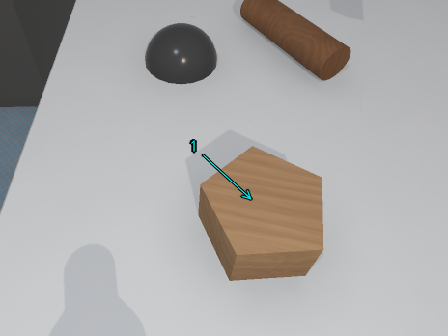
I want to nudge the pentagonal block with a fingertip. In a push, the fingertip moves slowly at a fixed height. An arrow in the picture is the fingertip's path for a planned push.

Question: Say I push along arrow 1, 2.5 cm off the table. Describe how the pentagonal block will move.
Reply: It slides along with almost no turn.
